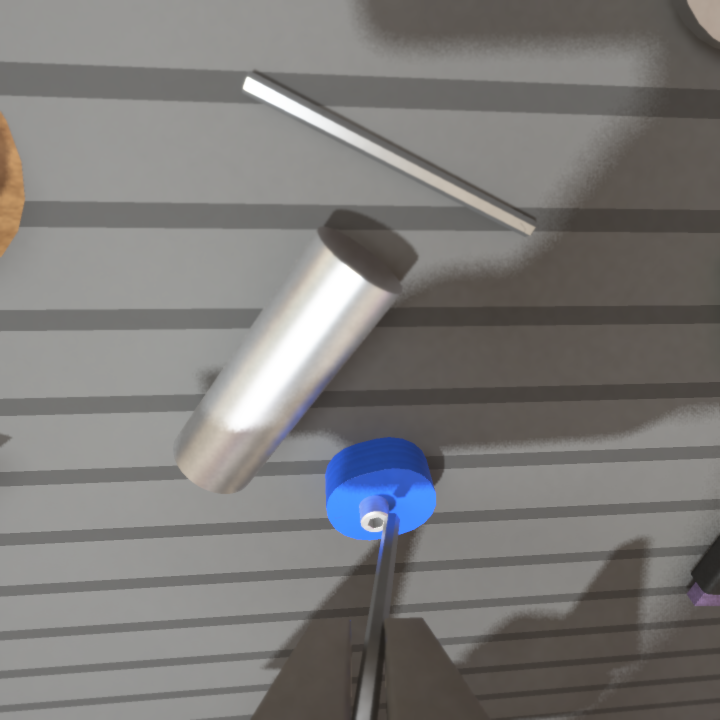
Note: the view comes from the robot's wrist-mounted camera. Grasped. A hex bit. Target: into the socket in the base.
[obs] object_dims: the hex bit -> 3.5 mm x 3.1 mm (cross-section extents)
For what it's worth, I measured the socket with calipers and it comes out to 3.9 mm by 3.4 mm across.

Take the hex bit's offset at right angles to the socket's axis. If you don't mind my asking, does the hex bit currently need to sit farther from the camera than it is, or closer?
farther

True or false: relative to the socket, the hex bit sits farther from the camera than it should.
False

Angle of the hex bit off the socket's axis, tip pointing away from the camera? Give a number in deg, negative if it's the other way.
18

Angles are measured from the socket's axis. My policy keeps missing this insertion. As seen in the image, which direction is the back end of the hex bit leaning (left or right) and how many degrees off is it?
Left, 10 degrees

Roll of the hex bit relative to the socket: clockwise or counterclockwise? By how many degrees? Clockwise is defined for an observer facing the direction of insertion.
Clockwise, 13 degrees

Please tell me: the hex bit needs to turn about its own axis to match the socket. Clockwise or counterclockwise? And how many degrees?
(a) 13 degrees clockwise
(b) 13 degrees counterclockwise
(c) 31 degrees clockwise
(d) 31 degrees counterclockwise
b

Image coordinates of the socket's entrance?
[376, 523]

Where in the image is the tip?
[392, 518]

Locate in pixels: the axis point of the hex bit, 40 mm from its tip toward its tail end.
[371, 667]

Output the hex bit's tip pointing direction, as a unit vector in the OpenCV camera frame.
[0.12, -0.27, 0.96]

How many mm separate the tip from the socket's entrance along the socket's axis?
2 mm

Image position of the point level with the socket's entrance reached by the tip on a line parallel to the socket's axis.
[391, 512]

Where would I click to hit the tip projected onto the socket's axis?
[376, 528]
